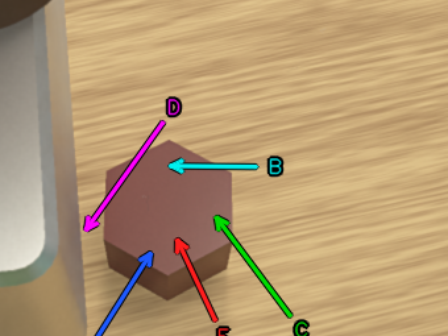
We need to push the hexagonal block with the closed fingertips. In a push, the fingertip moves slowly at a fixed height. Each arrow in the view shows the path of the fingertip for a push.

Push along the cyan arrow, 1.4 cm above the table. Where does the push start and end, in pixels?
From [256, 166] to [171, 165]

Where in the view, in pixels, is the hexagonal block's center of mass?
[168, 221]

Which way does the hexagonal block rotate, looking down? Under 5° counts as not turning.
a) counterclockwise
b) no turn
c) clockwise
a
